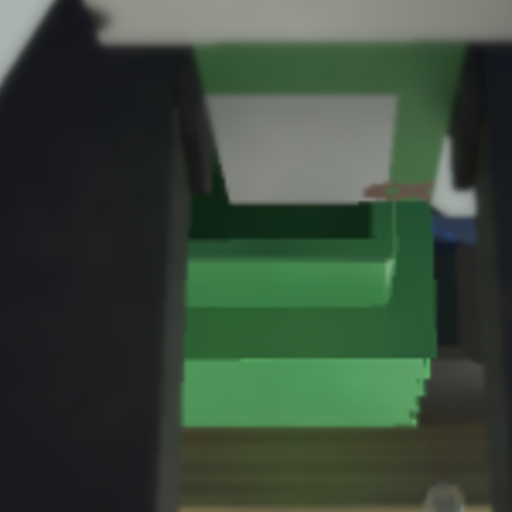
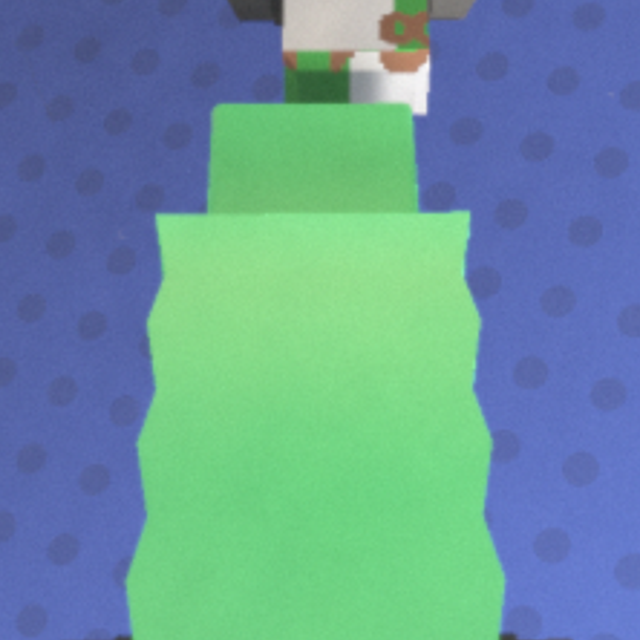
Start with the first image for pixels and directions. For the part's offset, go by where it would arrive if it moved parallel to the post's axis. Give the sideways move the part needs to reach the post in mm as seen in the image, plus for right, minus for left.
+4 mm

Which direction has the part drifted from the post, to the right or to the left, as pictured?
It has drifted to the left.
